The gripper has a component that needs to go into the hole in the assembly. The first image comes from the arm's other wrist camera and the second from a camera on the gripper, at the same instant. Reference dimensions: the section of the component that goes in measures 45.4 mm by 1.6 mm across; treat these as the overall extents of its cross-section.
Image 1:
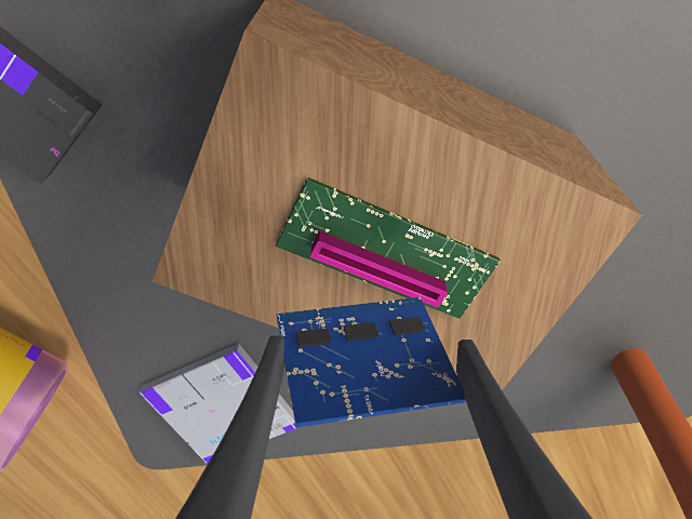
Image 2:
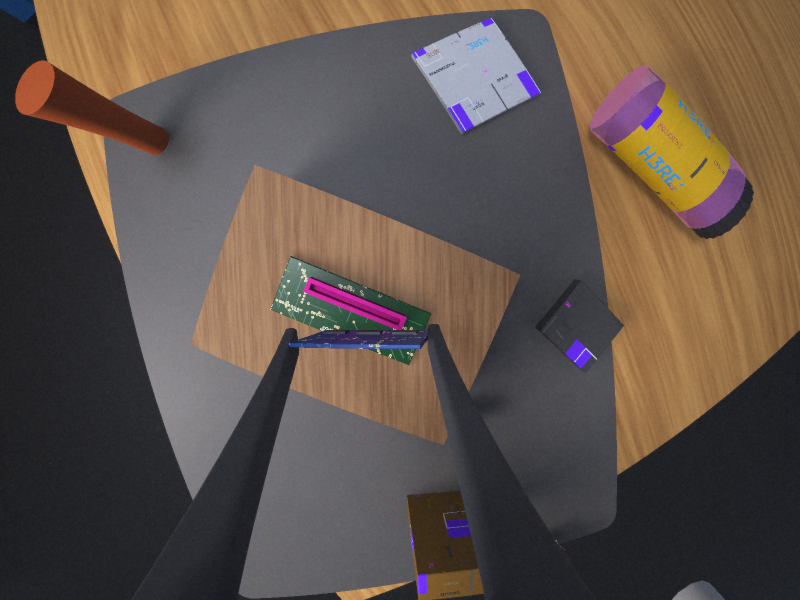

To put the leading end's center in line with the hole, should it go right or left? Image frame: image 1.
right

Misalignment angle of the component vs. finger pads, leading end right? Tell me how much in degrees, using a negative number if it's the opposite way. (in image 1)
-12

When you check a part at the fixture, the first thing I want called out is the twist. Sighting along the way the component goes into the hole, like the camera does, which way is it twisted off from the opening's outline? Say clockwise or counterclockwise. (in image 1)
counterclockwise

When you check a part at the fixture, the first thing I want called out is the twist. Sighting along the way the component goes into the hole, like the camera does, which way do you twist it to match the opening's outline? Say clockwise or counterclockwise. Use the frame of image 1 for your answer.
clockwise

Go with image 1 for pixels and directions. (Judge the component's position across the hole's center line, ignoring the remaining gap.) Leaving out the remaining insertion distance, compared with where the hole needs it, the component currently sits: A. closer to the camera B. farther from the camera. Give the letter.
A

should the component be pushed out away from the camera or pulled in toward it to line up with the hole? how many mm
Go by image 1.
pushed out away from the camera, 8 mm

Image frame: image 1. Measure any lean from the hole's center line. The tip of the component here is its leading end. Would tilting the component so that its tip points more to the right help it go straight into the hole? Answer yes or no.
yes

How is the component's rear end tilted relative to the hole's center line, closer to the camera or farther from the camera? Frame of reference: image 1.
farther

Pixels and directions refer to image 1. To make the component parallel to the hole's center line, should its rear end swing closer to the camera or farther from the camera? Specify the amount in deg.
closer, 6°
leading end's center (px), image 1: (349, 306)
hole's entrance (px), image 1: (380, 275)
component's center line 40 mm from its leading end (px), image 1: (381, 407)
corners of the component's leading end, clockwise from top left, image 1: (277, 313), (419, 296), (418, 300), (277, 317)
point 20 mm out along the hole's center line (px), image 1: (382, 308)
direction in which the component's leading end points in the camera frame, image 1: [-0.20, -0.58, 0.79]
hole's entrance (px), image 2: (355, 304)
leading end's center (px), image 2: (378, 331)
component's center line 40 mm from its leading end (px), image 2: (353, 345)
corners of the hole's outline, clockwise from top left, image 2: (311, 283), (400, 319), (398, 325), (309, 289)
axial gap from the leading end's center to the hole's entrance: 30 mm
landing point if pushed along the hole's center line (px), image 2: (378, 319)
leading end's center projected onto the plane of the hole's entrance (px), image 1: (349, 255)
